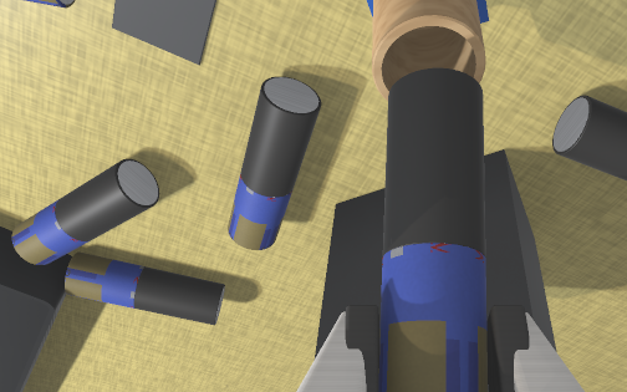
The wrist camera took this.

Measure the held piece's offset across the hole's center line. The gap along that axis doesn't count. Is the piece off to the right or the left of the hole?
It's off to the right.
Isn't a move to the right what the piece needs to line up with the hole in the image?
No
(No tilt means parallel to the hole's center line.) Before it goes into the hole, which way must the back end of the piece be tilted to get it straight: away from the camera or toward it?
The back end must be tilted 18° toward the camera.
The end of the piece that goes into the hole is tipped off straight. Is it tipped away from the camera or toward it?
toward
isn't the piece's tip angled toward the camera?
yes
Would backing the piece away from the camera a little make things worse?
Yes
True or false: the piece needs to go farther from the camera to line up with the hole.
False
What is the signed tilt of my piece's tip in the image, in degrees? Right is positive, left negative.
4°
